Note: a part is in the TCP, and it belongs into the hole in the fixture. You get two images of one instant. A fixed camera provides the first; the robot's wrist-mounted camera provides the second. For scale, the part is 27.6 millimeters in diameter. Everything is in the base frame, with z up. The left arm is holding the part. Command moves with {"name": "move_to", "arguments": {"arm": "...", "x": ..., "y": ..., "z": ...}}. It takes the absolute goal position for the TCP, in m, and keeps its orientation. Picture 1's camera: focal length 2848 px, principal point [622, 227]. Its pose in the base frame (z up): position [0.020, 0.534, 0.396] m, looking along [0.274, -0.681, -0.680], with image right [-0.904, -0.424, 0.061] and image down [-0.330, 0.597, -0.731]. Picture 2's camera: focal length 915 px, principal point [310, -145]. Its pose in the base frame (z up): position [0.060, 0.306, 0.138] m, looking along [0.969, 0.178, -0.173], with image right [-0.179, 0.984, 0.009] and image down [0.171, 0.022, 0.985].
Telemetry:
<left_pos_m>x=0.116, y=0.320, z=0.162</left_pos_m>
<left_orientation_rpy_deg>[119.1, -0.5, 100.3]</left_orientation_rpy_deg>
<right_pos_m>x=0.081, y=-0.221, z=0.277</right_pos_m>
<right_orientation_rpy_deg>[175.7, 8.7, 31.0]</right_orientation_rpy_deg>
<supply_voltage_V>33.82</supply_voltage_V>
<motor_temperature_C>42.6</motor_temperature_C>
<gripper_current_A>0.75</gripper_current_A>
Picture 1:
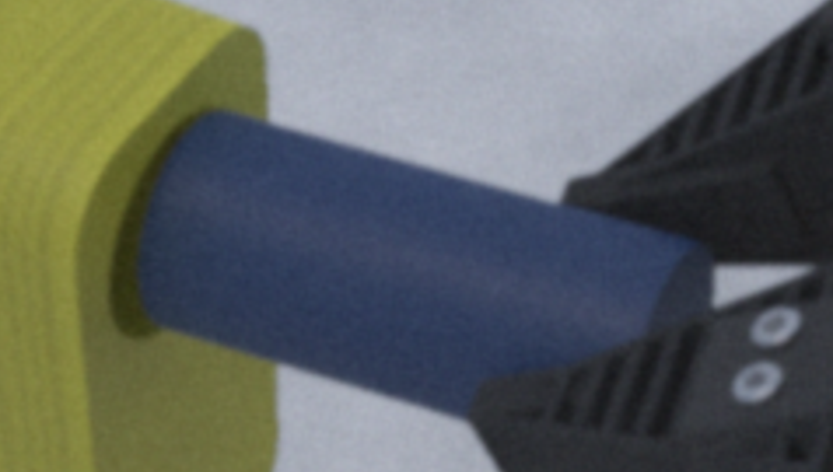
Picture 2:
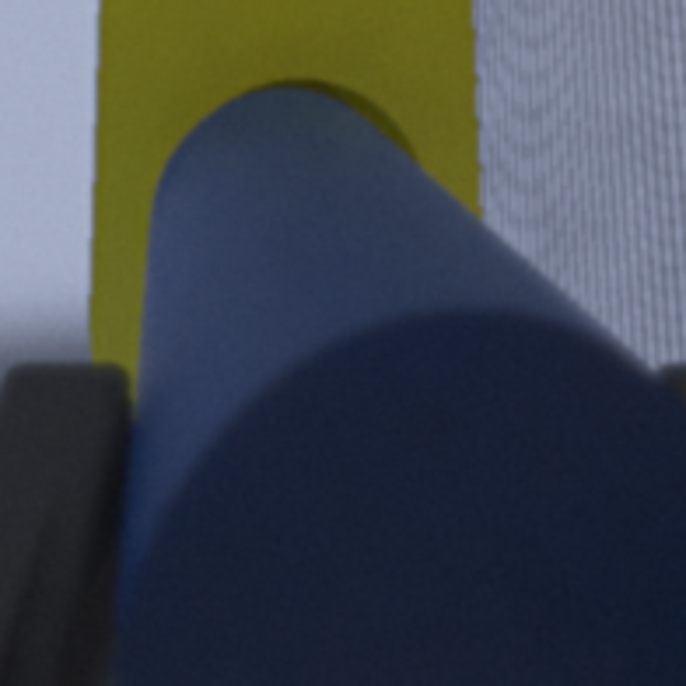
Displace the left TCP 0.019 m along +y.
{"name": "move_to", "arguments": {"arm": "left", "x": 0.116, "y": 0.339, "z": 0.162}}

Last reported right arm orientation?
[175.7, 8.7, 31.0]
